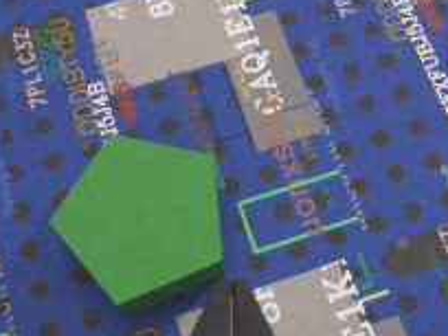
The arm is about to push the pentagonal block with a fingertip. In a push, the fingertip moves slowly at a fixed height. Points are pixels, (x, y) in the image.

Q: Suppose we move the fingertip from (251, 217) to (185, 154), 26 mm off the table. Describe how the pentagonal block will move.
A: It slides, and turns counterclockwise by about 25° (seen from above).
